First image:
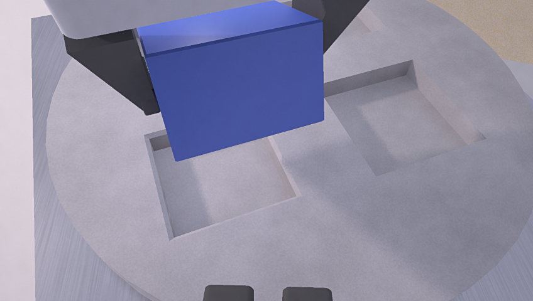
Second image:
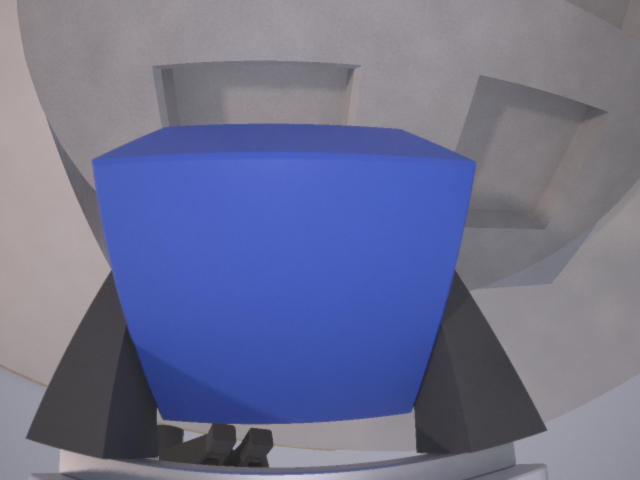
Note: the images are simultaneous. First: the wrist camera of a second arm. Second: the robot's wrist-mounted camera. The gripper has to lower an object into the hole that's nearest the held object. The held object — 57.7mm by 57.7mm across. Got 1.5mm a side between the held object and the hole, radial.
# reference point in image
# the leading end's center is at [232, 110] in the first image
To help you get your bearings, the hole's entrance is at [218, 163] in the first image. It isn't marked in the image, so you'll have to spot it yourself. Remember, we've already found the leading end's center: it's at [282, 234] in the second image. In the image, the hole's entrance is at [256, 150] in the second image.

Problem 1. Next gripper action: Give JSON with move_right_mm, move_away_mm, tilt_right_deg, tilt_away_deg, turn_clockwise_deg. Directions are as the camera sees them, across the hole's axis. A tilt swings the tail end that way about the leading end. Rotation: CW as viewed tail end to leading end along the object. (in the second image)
{"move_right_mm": -9.4, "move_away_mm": -1.0, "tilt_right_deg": 1, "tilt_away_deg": 21, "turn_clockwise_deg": 0}
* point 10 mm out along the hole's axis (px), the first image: [216, 152]
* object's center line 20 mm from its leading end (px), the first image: [225, 65]
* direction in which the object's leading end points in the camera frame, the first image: [0.10, 0.83, 0.55]
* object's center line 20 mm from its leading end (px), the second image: [283, 272]
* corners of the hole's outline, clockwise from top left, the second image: [158, 71], [355, 70], [334, 216], [185, 215]
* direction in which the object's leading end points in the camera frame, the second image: [-0.11, -0.42, 0.90]
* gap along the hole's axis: 38.5 mm
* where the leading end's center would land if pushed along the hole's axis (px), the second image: [283, 155]
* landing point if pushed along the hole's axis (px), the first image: [237, 161]
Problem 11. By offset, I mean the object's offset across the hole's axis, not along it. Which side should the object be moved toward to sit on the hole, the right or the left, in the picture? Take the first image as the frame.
left
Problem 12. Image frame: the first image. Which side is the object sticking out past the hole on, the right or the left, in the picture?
right
